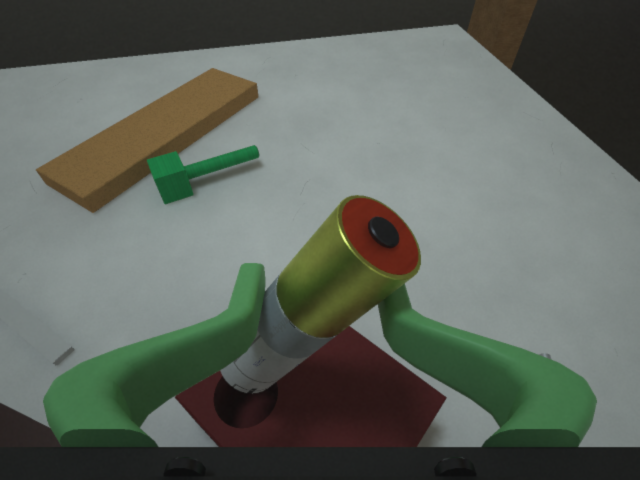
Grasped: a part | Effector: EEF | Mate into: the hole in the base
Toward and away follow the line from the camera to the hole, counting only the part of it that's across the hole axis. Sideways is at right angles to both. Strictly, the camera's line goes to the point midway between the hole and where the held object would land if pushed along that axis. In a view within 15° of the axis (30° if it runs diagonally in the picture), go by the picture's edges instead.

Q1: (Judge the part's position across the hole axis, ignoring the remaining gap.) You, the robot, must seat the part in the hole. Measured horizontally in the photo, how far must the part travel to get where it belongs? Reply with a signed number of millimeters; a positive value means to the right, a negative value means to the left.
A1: -5.0 mm

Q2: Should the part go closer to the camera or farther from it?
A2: Closer

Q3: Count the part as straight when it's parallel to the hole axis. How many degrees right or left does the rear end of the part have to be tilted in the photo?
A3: 26.9° left.
